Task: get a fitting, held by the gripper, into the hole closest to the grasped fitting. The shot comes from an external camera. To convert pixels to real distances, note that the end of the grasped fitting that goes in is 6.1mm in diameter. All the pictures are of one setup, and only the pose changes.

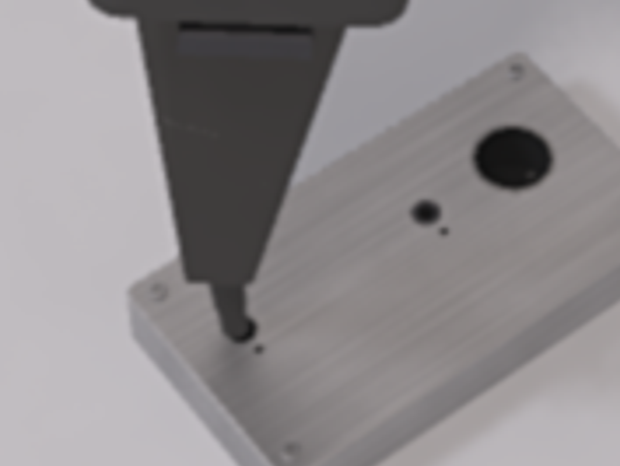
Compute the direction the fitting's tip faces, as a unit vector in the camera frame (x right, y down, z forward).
[0.02, 0.67, 0.74]

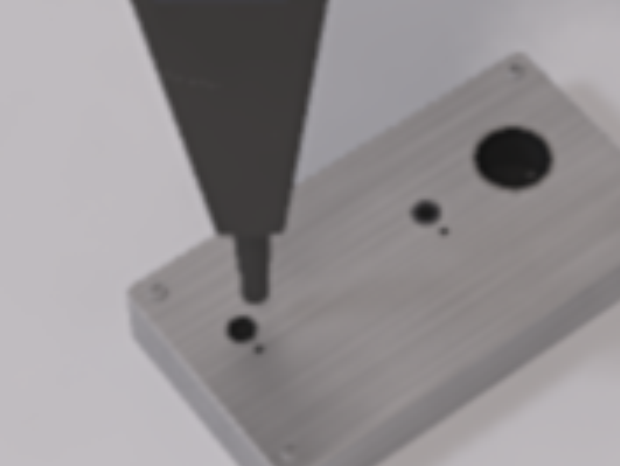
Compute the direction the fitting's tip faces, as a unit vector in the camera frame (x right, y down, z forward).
[-0.04, 0.73, 0.68]

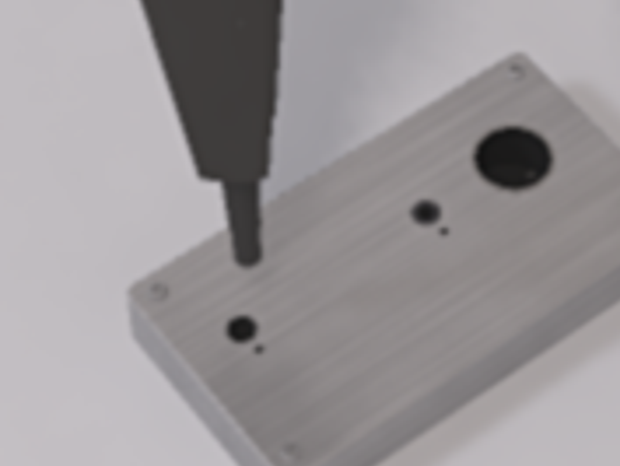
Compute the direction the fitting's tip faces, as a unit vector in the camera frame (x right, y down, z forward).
[0.00, 0.78, 0.62]

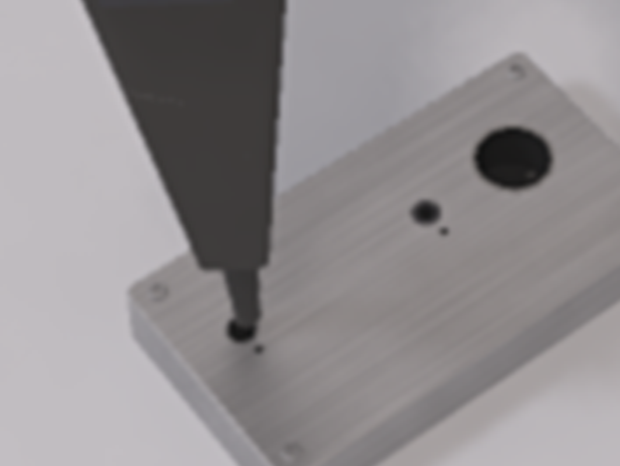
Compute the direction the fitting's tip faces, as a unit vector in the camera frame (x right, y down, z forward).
[0.00, 0.68, 0.73]

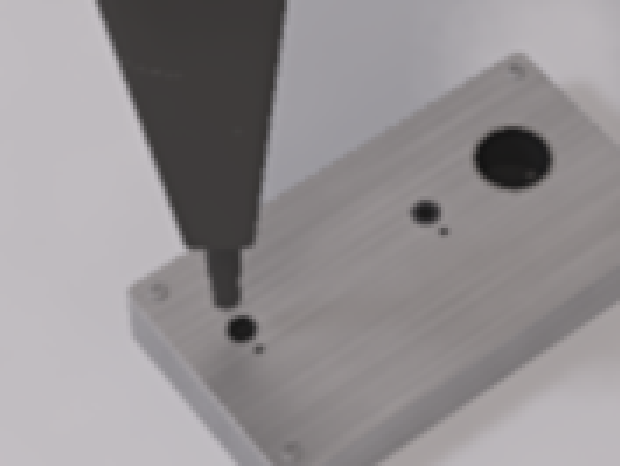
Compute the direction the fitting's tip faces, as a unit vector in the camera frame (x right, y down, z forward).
[-0.04, 0.69, 0.72]

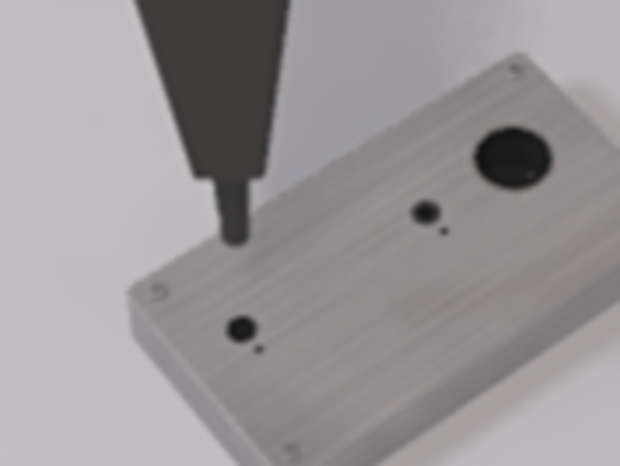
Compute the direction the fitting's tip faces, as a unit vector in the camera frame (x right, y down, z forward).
[-0.04, 0.69, 0.72]

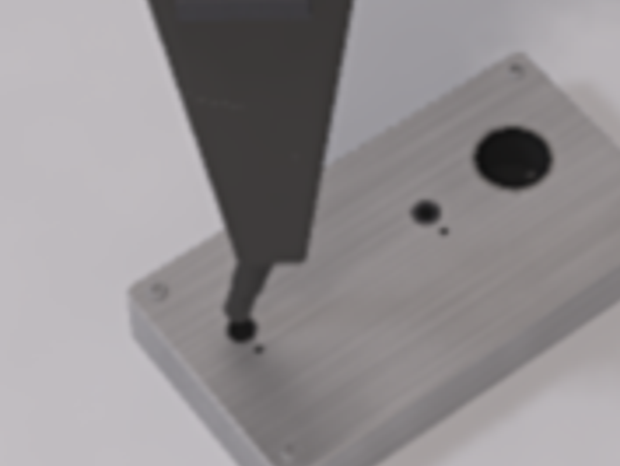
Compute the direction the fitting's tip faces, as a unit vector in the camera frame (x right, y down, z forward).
[-0.29, 0.67, 0.68]

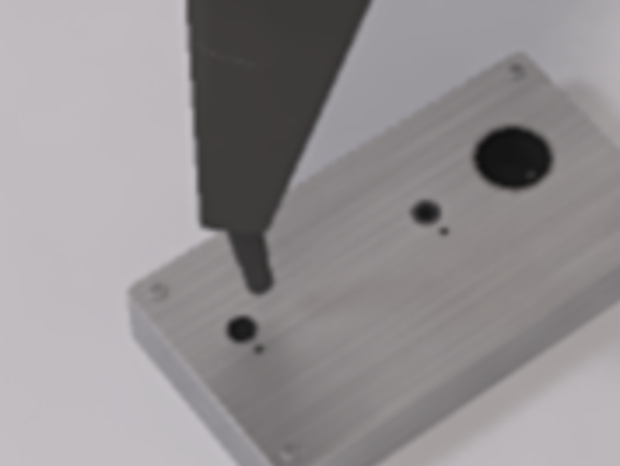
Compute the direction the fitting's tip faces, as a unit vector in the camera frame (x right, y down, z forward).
[0.09, 0.70, 0.71]
